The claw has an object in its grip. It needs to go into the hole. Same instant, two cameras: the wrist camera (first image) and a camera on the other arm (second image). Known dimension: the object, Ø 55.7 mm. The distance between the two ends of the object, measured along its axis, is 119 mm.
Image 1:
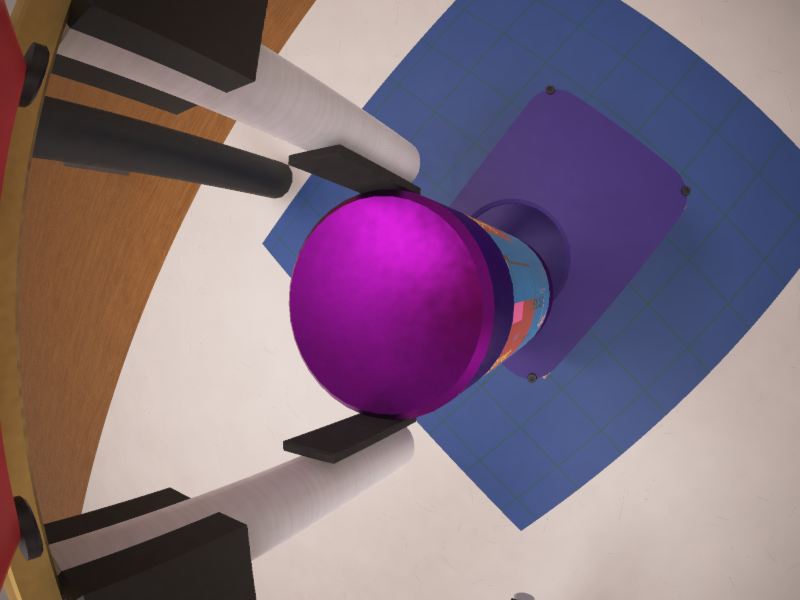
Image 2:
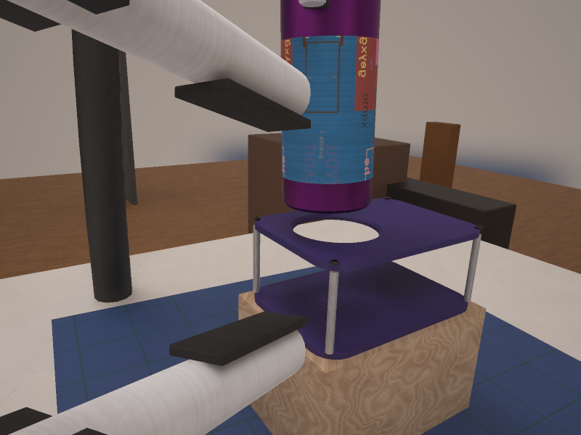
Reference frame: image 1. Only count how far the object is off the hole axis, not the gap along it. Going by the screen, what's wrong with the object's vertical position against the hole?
It's low
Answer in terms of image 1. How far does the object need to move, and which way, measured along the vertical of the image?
17 mm toward the top
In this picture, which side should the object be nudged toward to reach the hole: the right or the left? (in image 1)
It should be nudged toward the right.
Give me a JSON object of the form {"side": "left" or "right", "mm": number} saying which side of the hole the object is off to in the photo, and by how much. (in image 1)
{"side": "left", "mm": 4}
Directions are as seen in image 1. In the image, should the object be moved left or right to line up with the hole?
Right
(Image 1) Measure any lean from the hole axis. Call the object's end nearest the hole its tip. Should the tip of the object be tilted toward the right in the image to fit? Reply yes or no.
no
